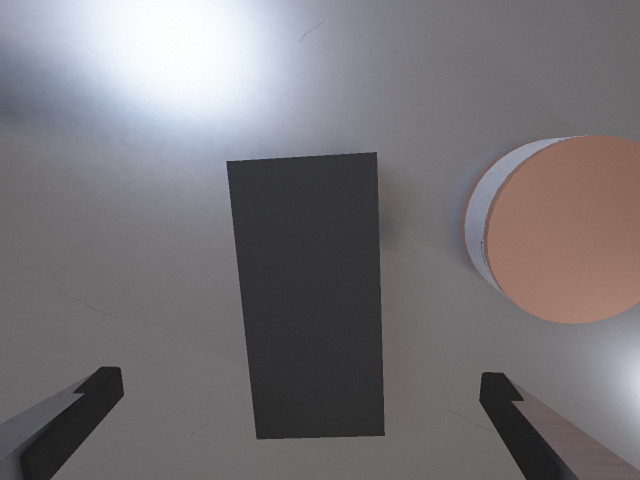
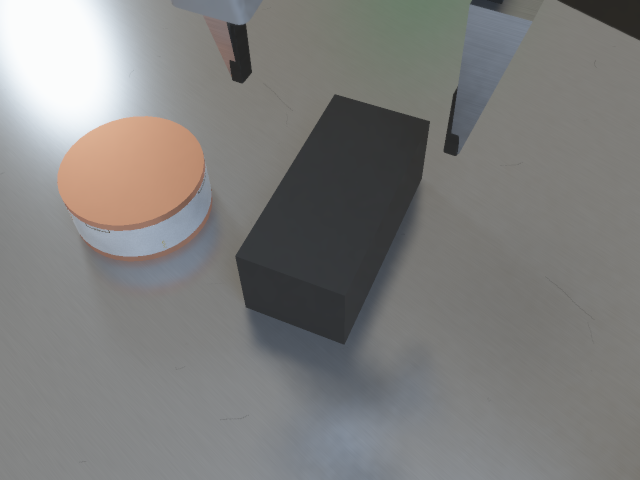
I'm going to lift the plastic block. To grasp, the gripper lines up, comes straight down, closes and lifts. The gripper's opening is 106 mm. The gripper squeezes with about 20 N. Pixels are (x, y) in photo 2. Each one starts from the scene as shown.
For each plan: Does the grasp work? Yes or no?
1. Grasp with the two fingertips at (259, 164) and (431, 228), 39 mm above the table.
Yes
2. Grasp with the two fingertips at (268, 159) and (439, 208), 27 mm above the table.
Yes
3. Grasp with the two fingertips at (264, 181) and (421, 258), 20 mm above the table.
Yes
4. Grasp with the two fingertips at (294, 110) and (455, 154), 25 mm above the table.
No
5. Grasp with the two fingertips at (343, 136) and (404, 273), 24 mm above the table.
No
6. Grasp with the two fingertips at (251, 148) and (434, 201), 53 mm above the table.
No
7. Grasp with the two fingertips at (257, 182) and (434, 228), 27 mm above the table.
Yes
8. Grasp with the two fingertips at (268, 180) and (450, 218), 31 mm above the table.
Yes
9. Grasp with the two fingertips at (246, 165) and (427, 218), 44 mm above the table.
Yes
